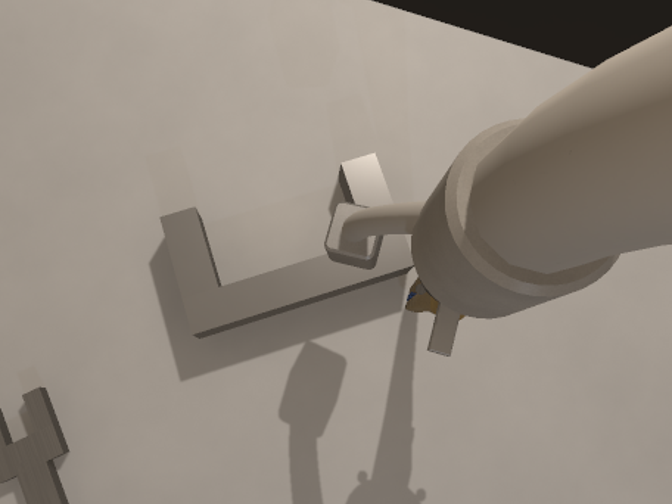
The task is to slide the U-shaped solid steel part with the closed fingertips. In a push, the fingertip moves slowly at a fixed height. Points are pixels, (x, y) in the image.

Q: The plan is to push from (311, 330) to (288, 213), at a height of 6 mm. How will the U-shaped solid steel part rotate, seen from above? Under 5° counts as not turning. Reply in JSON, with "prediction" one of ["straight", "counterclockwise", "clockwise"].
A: {"prediction": "counterclockwise"}
